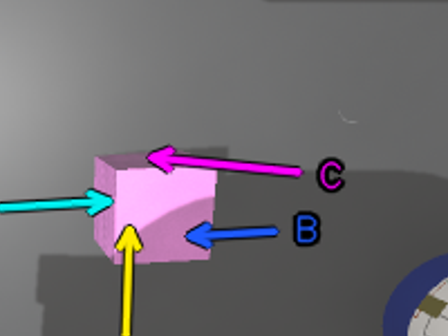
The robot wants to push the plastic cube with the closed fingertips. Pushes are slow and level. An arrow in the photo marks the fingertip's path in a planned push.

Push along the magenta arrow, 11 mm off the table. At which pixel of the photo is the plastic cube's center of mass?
[149, 204]

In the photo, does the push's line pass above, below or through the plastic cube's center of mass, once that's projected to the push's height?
Above it

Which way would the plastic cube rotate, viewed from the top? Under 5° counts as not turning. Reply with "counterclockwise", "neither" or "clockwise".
counterclockwise
